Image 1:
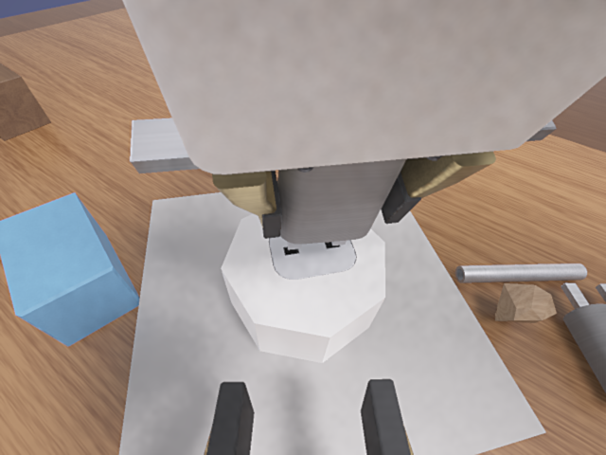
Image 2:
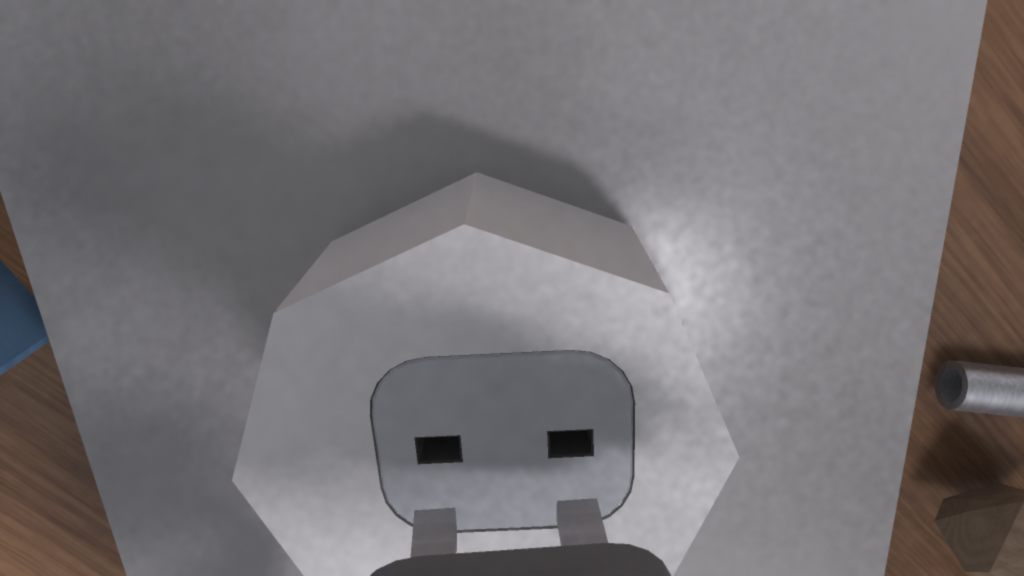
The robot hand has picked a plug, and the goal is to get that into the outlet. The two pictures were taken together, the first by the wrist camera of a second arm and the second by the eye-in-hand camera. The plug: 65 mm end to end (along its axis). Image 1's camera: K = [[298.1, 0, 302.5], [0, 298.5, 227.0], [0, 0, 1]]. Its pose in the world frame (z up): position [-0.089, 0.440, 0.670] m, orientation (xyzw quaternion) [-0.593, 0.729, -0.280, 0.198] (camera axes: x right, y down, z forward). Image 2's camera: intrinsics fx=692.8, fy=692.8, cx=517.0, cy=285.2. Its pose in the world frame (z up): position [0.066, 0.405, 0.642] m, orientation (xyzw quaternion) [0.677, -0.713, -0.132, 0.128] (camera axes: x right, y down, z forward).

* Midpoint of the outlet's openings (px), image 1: (312, 247)
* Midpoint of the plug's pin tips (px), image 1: (316, 244)
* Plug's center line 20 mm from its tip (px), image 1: (323, 218)
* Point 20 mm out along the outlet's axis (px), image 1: (314, 221)
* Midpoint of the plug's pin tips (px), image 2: (506, 511)
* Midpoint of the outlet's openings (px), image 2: (504, 446)
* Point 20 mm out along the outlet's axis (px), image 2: (502, 529)
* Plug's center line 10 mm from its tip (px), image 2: (510, 561)
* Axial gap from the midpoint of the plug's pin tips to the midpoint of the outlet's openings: 10 mm
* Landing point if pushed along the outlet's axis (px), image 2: (507, 473)
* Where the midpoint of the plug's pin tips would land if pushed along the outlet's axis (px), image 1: (314, 255)

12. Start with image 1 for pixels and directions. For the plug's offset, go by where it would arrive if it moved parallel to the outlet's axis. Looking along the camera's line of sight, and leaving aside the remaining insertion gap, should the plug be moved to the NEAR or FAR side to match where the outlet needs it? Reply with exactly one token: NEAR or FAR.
FAR

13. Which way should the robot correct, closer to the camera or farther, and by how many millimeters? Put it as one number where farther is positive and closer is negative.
+5 mm

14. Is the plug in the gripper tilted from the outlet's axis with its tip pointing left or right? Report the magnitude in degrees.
5° left

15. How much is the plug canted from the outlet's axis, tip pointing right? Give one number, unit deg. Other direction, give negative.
-5

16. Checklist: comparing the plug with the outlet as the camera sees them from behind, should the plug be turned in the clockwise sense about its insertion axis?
No

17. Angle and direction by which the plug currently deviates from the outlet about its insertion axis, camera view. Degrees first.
2° clockwise

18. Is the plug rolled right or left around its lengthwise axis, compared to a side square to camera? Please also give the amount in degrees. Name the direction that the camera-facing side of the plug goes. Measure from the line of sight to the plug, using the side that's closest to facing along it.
25° right

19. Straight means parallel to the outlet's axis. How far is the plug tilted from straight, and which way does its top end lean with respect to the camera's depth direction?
2 degrees, top end toward the camera

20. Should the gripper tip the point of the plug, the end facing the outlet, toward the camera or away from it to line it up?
Toward the camera

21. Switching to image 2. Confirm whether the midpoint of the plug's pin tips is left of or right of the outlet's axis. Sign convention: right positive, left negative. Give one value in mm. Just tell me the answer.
0
